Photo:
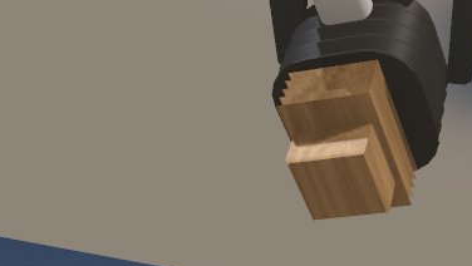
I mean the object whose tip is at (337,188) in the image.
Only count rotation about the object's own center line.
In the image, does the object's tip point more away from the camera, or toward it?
toward
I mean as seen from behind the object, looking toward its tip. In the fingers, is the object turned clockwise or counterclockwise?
clockwise
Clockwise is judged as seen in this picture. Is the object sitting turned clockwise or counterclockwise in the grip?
counterclockwise
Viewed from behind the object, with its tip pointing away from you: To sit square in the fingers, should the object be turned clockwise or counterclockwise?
counterclockwise
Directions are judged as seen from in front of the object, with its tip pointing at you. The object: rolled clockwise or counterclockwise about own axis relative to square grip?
counterclockwise
